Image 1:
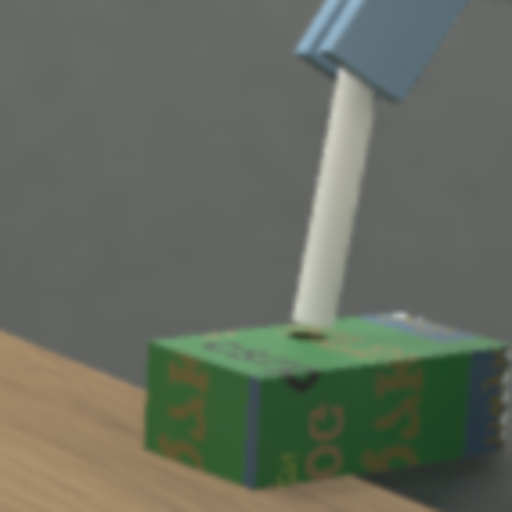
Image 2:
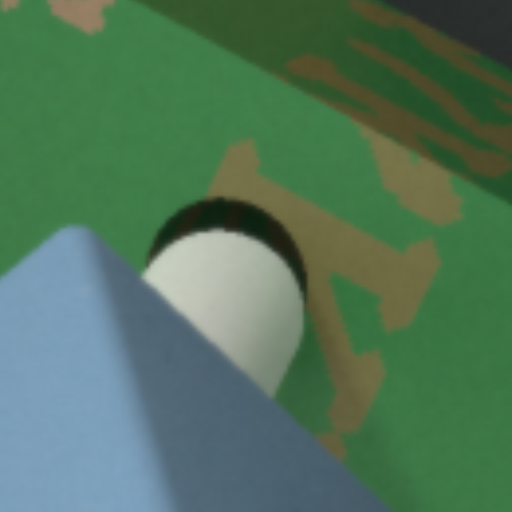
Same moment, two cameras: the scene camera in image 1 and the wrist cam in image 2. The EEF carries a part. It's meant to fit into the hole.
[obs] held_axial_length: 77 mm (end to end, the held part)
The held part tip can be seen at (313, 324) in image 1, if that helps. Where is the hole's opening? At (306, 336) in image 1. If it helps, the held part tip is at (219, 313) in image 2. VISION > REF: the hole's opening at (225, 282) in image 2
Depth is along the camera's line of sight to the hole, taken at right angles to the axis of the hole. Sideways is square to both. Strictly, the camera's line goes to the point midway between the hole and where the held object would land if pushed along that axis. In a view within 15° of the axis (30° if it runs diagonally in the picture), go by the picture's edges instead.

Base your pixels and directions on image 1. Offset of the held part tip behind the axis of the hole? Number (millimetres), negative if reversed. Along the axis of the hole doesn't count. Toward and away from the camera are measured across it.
0.2
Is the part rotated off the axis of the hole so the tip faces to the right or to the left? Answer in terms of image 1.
Left
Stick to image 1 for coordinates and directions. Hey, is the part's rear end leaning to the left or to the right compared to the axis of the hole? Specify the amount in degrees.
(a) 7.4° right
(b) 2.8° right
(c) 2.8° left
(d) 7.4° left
a
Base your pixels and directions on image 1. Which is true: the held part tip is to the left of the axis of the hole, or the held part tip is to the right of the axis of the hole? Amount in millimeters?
Right, 1.2 mm
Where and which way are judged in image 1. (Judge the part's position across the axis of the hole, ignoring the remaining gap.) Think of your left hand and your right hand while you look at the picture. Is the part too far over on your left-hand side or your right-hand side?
It's too far over on the right-hand side.
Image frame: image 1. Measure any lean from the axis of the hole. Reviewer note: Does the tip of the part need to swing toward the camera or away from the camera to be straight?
The tip needs to swing 10.3° away from the camera.
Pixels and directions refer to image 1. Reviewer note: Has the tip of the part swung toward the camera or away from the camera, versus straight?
The tip has swung 10.3° toward the camera.
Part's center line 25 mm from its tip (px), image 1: (334, 208)
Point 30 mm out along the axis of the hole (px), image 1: (314, 196)
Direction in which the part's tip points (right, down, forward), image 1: [-0.18, 0.98, 0.06]
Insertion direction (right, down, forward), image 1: [-0.05, 0.97, 0.23]
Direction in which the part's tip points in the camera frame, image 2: [0.24, -0.24, 0.94]
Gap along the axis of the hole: 2.6 mm
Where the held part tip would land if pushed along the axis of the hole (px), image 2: (237, 304)
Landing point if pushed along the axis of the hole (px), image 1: (312, 336)
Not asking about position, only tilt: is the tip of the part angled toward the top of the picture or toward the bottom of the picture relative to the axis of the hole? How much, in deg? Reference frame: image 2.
Up, 8.3°
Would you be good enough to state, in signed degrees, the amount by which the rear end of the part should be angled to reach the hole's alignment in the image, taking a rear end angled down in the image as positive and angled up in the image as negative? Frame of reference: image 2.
-8.3°
